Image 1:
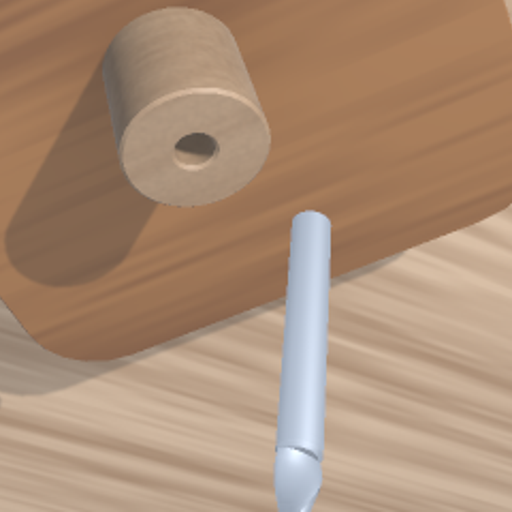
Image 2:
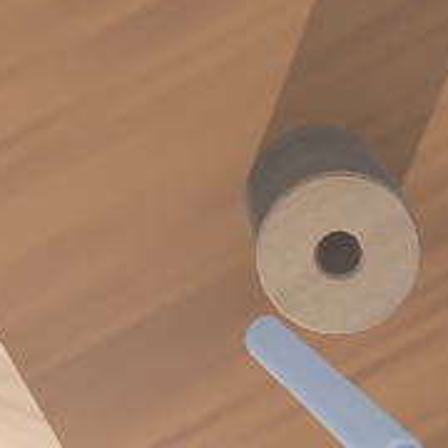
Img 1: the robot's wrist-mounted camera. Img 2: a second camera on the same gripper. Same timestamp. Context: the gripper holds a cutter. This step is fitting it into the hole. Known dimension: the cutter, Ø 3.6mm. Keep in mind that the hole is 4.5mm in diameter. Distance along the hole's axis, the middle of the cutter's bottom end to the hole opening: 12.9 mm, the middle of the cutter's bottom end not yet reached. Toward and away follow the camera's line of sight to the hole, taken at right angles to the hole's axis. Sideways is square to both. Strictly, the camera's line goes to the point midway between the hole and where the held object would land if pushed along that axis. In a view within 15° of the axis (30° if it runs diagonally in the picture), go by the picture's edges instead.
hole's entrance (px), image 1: (195, 151)
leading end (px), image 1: (311, 221)
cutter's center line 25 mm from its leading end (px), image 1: (299, 458)
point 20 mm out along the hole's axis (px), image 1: (236, 294)
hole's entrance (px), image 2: (339, 254)
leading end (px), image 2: (263, 335)
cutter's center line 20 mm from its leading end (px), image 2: (370, 434)
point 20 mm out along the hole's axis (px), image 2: (377, 350)
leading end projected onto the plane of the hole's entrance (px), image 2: (251, 275)
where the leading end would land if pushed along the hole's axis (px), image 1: (277, 136)

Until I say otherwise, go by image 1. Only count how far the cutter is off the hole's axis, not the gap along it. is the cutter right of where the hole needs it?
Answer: yes

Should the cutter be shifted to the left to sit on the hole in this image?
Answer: Yes

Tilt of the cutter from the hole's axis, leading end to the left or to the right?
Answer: right
